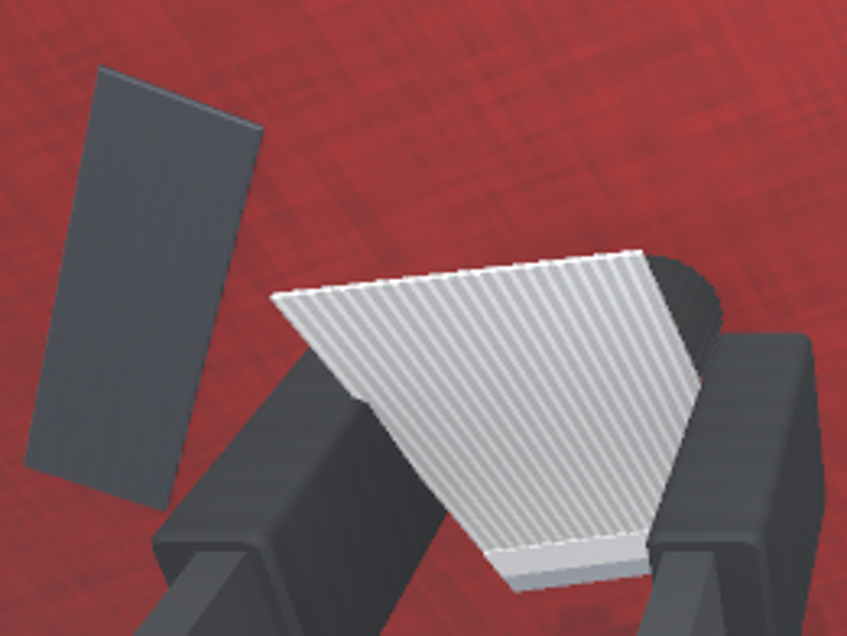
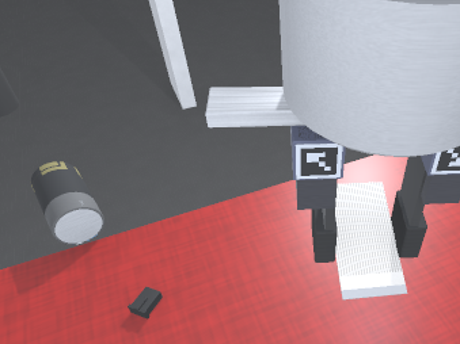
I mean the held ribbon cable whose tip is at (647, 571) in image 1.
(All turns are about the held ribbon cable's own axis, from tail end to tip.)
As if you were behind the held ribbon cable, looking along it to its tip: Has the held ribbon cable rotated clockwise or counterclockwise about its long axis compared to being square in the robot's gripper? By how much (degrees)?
Counterclockwise, 6°
